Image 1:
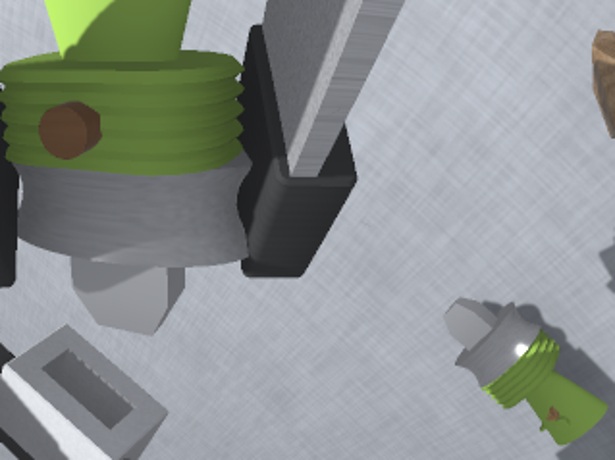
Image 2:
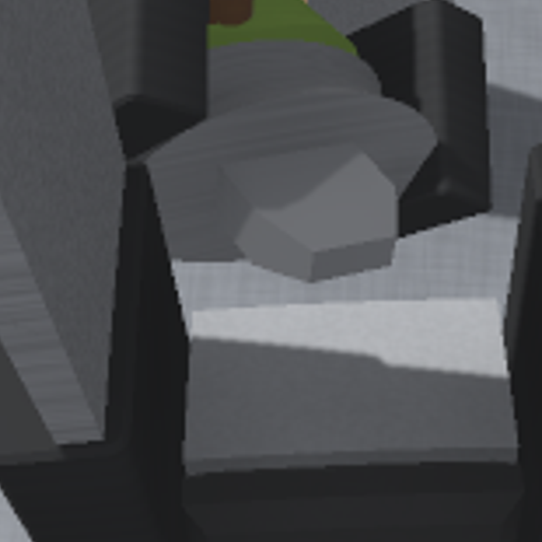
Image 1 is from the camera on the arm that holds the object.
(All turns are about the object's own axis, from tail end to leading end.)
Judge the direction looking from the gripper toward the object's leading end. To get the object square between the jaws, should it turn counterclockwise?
yes
